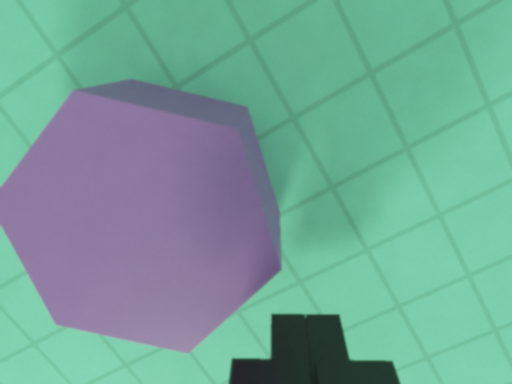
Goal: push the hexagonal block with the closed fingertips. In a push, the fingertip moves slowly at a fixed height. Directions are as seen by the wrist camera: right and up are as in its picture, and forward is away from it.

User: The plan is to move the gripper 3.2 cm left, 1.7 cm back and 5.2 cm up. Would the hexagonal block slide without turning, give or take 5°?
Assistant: No.

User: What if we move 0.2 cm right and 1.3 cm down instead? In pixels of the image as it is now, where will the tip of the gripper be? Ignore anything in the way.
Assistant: (310, 361)

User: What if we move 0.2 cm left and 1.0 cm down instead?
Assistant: (298, 351)

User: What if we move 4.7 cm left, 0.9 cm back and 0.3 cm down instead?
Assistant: (165, 342)
